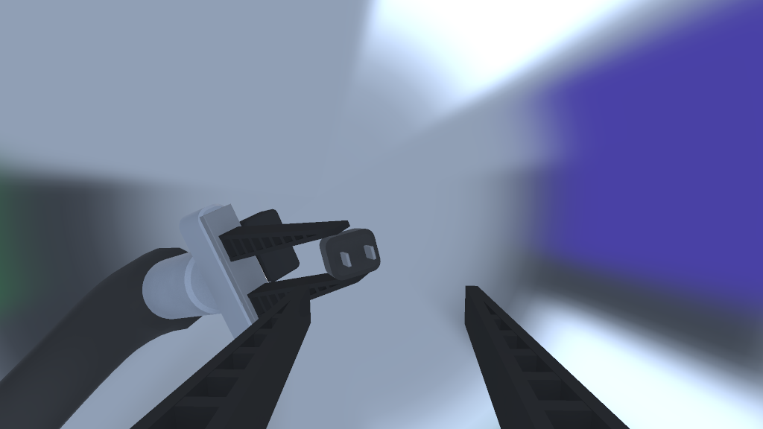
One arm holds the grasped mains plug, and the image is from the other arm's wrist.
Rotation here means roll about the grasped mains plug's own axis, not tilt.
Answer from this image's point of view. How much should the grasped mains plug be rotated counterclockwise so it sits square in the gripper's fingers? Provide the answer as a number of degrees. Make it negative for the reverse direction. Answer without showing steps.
10

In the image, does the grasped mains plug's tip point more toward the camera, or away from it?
toward
